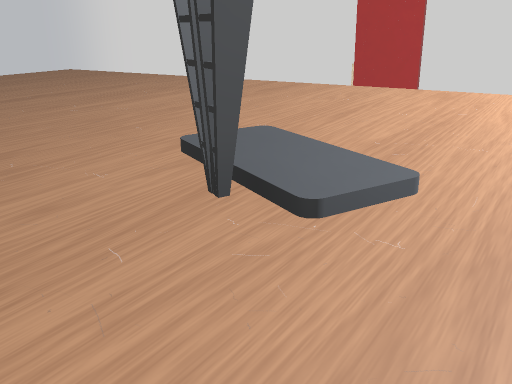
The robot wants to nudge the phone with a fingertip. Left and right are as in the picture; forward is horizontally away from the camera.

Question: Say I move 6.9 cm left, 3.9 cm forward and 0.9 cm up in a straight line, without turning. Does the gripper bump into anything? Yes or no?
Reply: No
